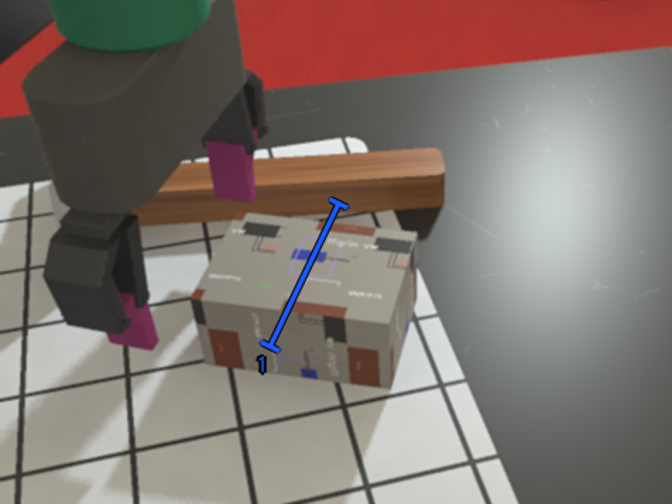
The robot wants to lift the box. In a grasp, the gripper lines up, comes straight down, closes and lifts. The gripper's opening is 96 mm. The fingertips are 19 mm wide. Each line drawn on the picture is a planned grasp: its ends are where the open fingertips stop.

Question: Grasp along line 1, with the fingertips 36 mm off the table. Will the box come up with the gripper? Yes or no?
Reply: Yes
